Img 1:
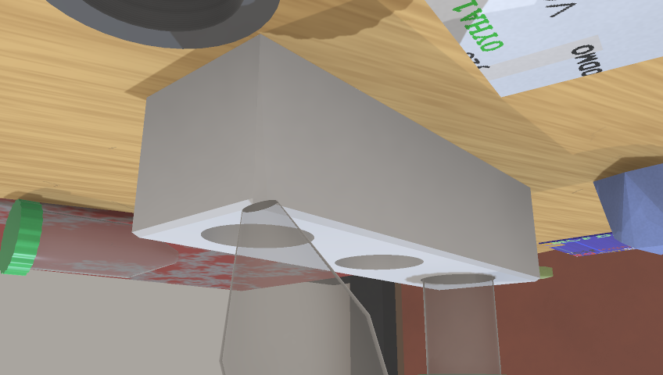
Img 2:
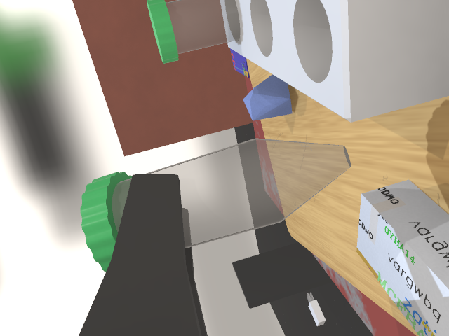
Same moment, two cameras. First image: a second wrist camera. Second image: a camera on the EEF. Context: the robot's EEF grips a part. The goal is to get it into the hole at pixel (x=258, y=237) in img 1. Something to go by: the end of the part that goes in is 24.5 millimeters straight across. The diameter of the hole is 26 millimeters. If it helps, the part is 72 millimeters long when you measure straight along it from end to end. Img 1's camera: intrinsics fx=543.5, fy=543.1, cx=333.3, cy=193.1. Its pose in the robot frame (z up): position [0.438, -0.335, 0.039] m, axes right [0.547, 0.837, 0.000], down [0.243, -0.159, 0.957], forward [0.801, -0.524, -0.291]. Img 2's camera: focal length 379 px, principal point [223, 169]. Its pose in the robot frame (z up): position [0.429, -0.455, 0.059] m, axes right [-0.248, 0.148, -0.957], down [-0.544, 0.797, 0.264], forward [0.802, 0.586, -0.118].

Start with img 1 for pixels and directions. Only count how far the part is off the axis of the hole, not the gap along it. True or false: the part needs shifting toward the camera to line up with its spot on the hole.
False

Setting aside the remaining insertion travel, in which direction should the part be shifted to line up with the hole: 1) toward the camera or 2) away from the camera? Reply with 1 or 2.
2

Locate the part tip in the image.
[259, 206]

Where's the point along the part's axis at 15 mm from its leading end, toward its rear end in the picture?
[283, 294]

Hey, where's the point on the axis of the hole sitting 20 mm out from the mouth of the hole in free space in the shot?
[254, 326]

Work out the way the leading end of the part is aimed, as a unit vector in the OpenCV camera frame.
[-0.29, -0.94, 0.21]

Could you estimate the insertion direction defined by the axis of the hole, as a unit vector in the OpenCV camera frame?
[0.00, -0.96, 0.29]

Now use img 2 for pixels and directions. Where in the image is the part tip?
[347, 156]

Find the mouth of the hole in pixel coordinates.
[311, 38]

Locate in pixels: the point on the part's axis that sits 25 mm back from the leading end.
[258, 182]

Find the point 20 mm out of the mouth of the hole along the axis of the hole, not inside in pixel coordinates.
[245, 54]

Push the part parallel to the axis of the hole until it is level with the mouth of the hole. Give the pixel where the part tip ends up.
[355, 153]

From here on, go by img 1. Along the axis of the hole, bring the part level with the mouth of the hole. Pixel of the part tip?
[260, 191]
